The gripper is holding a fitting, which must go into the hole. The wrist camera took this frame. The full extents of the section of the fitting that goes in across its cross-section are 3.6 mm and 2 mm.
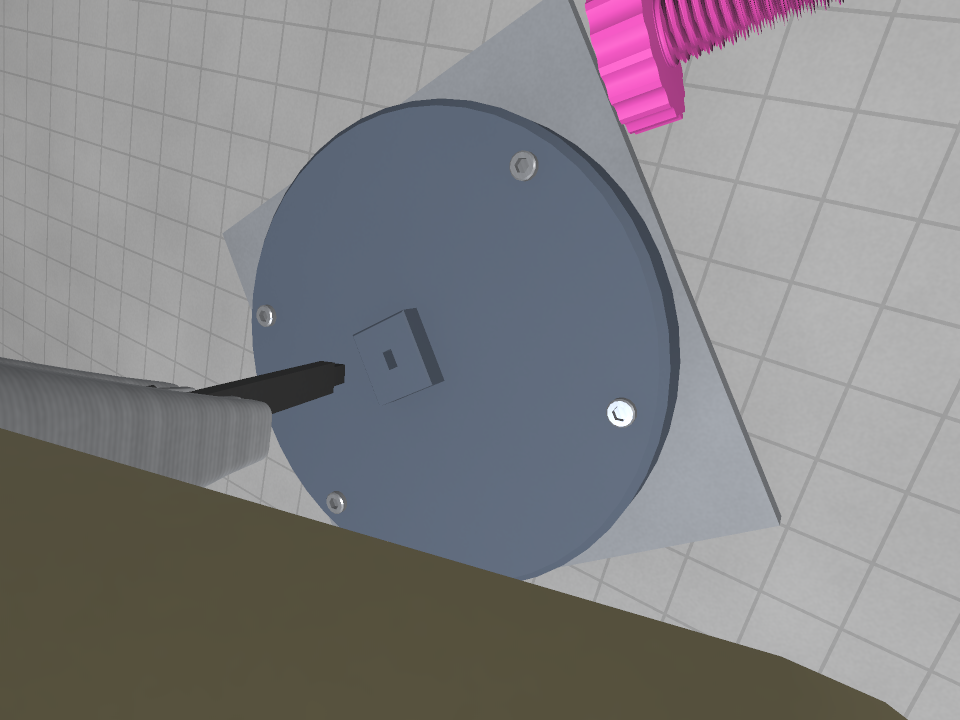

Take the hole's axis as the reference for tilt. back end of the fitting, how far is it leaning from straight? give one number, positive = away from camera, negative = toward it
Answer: -14°
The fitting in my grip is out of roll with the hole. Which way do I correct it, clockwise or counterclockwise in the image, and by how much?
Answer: Counterclockwise, by 28°.
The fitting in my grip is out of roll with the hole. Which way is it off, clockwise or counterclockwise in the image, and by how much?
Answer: Clockwise, by 28°.
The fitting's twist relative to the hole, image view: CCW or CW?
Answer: CW
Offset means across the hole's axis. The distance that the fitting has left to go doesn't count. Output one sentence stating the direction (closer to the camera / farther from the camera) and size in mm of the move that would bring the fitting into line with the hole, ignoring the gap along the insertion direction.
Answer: Move it 1.0 mm farther from the camera.
